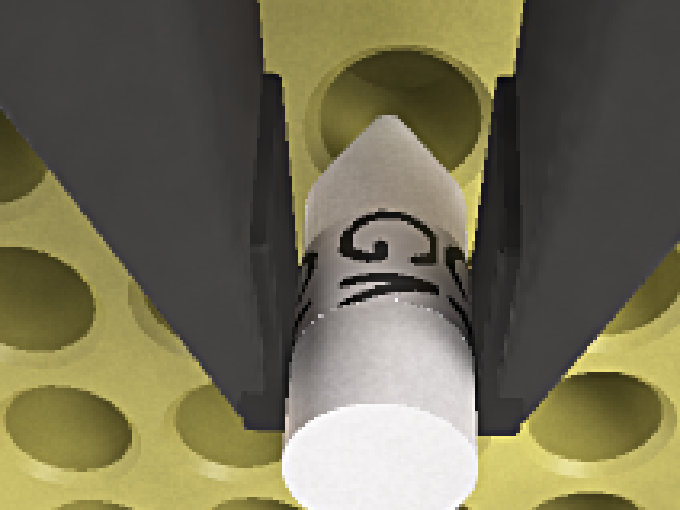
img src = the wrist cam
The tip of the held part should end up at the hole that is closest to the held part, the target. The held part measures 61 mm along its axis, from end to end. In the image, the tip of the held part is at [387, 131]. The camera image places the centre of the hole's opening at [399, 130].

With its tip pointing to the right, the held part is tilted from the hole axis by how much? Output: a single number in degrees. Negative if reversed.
0
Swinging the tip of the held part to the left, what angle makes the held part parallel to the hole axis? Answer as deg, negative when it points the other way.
0
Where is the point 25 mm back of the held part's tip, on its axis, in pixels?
[384, 250]
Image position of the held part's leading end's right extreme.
[406, 131]
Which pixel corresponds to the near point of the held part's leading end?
[387, 115]
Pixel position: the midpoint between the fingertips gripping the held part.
[382, 357]
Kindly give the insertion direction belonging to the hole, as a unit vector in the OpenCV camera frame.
[0.06, -0.73, 0.68]
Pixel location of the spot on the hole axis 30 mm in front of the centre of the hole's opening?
[398, 276]
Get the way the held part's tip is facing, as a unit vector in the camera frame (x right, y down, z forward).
[0.06, -0.73, 0.68]
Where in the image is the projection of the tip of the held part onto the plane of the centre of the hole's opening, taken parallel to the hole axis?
[387, 130]
